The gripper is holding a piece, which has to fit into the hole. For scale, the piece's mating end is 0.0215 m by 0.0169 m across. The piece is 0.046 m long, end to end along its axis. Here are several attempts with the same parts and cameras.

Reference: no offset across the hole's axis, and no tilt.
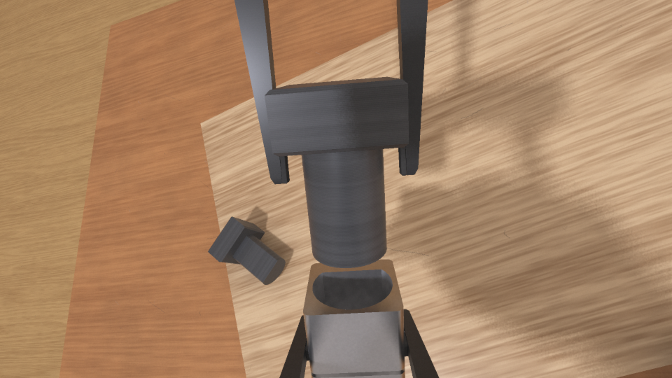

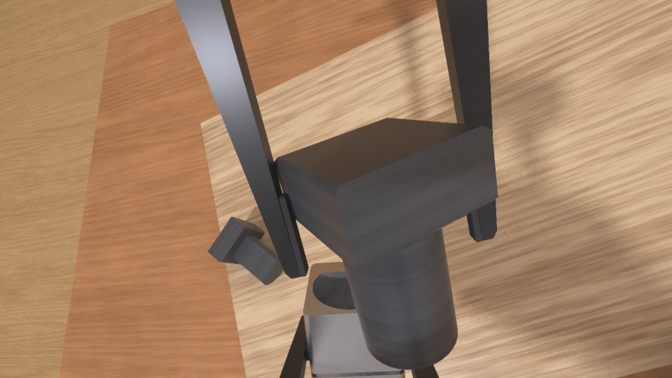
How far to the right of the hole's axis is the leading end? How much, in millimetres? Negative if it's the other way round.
14.4
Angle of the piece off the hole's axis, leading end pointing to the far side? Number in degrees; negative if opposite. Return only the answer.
4
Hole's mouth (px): (352, 284)
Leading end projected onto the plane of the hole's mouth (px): (409, 337)
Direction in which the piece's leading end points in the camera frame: [0.24, 0.90, 0.35]
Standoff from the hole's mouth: 2.0 mm

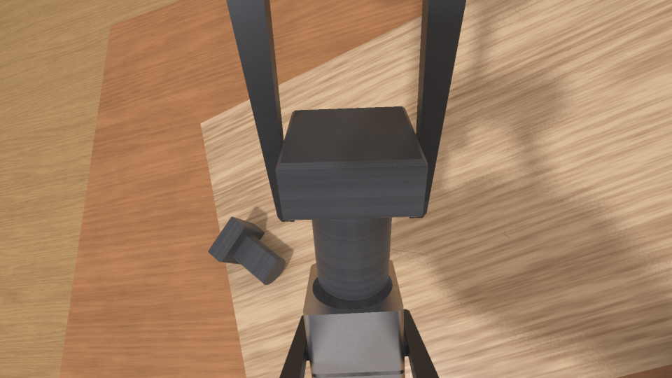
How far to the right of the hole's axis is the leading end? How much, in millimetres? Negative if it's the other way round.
0.5
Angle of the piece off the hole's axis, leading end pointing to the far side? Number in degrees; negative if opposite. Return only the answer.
16
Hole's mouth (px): (352, 284)
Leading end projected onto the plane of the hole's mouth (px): (353, 280)
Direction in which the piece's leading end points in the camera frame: [0.04, 0.83, 0.56]
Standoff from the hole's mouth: 3.1 mm

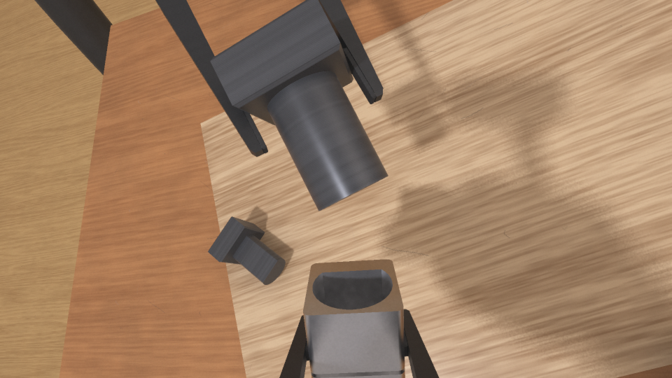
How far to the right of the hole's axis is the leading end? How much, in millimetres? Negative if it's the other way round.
2.2
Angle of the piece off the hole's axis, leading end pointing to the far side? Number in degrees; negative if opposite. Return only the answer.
-20
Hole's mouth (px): (352, 284)
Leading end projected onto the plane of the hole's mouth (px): (359, 281)
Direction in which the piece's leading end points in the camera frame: [0.45, 0.89, -0.05]
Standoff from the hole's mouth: 28.2 mm

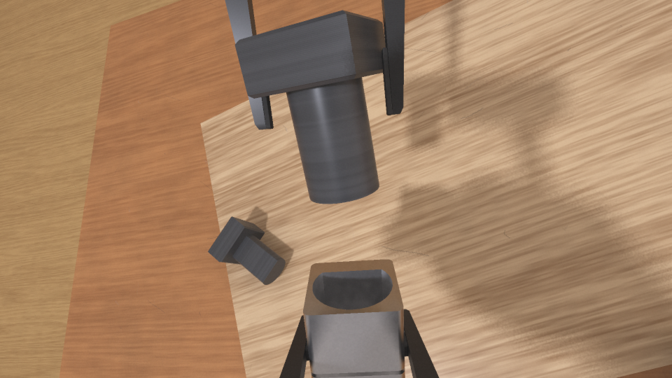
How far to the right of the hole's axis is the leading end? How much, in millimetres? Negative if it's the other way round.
-0.2
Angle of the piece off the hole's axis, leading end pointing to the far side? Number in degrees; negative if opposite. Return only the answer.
-1
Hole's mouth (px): (352, 284)
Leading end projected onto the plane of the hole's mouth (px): (350, 265)
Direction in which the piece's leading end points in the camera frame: [0.19, 0.94, 0.29]
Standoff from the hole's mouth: 26.0 mm

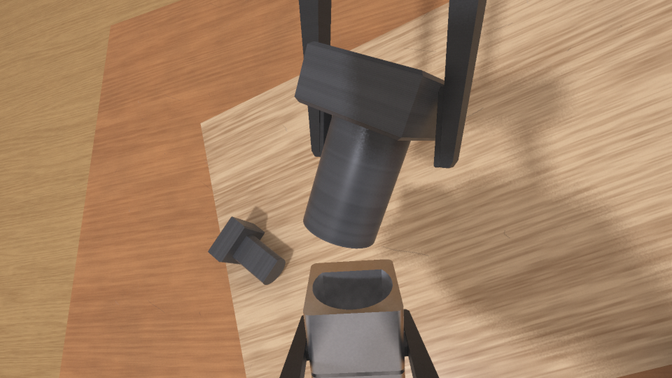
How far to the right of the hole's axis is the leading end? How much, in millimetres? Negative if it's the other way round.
-2.5
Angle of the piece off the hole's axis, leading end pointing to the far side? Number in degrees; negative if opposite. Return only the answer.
1
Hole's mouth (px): (352, 284)
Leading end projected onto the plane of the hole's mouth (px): (343, 281)
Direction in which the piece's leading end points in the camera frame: [-0.28, 0.91, 0.31]
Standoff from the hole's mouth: 17.7 mm
